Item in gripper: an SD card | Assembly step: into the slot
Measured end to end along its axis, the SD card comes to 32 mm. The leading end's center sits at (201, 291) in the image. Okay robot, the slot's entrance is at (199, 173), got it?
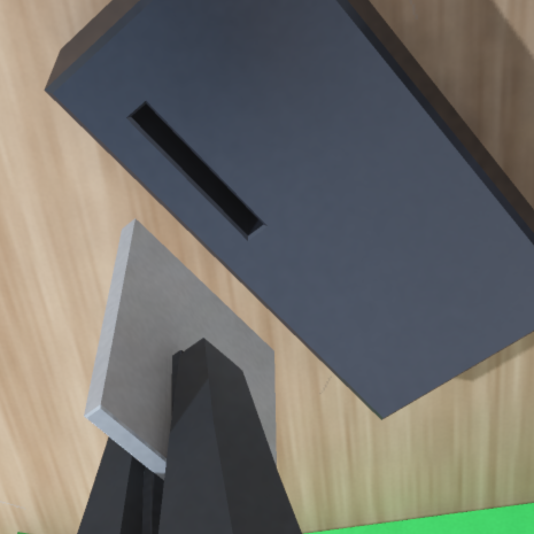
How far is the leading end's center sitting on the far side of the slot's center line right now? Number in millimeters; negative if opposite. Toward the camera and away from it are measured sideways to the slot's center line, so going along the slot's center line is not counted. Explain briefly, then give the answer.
Leading end at (201, 291), slot at (199, 173)
Gap along the axis ≈ 32.1 mm
Pushed straight in, it lands at (211, 162)
Its miss has a component of 12.2 px nearer to the camera
Scale that way ≈ 6.45 px/mm
Offset = 12.2 / 6.45 = 1.9 mm
Answer: -1.9

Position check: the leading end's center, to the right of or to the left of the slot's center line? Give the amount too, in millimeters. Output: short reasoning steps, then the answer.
Leading end at (201, 291), slot at (199, 173)
Gap along the axis ≈ 32.1 mm
Pushed straight in, it lands at (211, 162)
Its miss has a component of 11.1 px to the right
Scale that way ≈ 7.1 px/mm
Offset = 11.1 / 7.1 = 1.6 mm
Answer: Right, 1.6 mm

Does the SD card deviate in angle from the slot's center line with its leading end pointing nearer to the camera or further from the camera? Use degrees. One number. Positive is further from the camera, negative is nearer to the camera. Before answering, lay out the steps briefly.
If it were straight, the SD card would be seen about 34° from end-on
It's seen about 34° from end-on
Its tail end leans 34 - 34 = 0°
Answer: 0
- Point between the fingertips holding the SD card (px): (181, 373)
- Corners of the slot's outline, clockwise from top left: (130, 118), (145, 104), (263, 226), (248, 237)
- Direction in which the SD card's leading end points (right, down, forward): [0.06, -0.63, 0.78]
